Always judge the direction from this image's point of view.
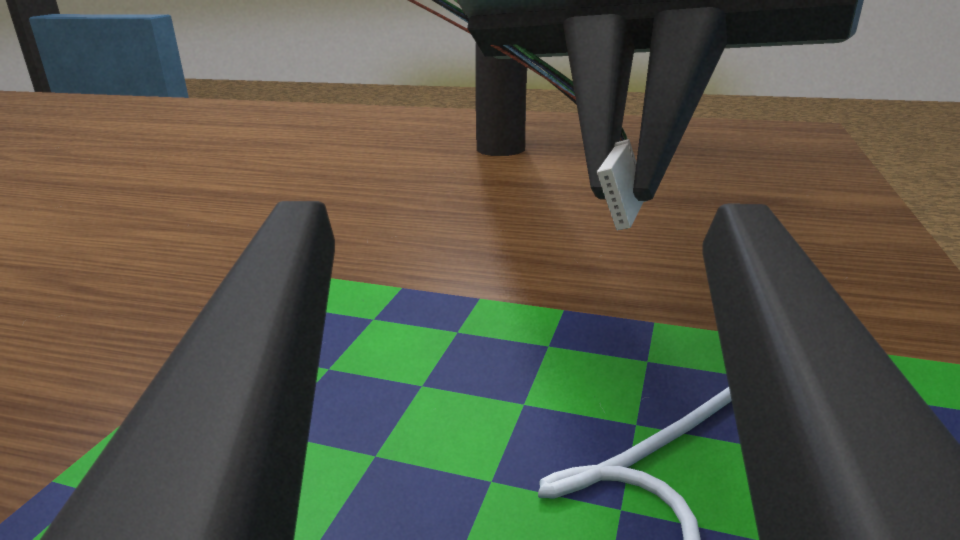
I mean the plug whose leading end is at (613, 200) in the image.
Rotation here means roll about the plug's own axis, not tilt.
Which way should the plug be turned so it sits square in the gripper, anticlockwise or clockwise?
clockwise
